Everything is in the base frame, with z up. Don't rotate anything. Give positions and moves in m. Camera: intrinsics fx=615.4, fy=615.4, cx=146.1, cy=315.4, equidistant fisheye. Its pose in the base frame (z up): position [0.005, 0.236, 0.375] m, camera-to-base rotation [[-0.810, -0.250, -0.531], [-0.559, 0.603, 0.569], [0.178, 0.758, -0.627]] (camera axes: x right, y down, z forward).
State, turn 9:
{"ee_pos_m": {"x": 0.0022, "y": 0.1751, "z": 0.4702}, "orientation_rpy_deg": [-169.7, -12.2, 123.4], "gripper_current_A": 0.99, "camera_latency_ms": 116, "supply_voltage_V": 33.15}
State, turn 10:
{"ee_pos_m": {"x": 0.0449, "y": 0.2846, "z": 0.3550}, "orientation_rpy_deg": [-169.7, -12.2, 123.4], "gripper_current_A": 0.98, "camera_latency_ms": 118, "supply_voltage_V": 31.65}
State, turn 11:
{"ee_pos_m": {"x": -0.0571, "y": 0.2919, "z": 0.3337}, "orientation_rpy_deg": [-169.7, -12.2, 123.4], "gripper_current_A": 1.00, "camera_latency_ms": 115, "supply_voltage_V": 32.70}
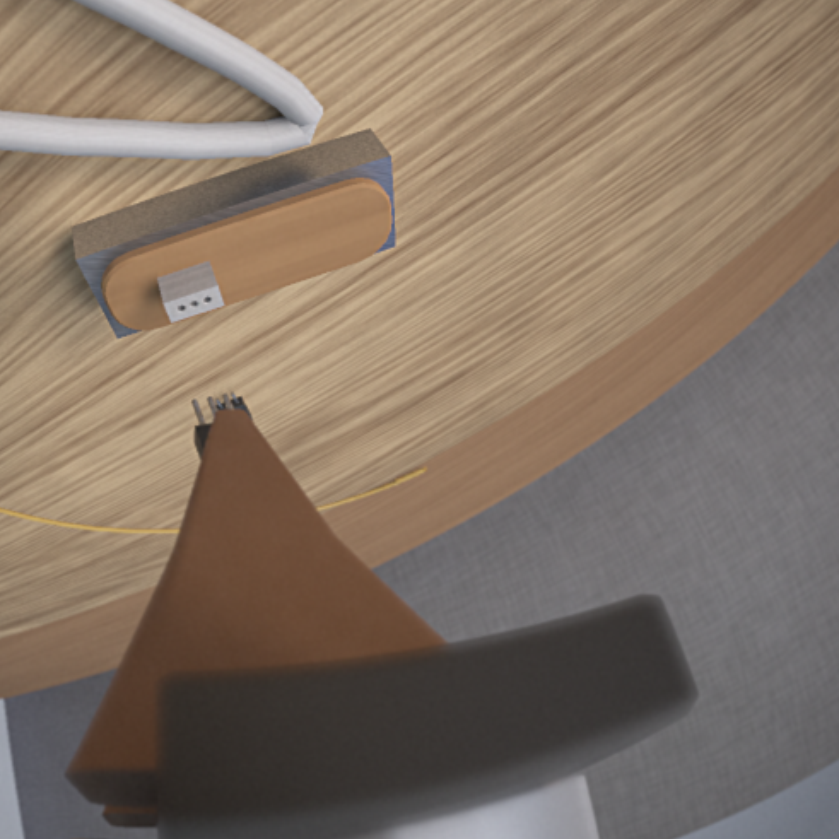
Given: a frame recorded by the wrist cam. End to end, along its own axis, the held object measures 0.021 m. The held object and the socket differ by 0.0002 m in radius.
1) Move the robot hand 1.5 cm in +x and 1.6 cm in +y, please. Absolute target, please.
{"x": -0.0421, "y": 0.3079, "z": 0.3337}
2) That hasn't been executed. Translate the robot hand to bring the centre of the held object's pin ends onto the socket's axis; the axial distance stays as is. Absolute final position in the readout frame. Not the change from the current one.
{"x": -0.0602, "y": 0.2922, "z": 0.3340}
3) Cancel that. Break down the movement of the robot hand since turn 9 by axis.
{"x": -0.0593, "y": 0.1168, "z": -0.1365}
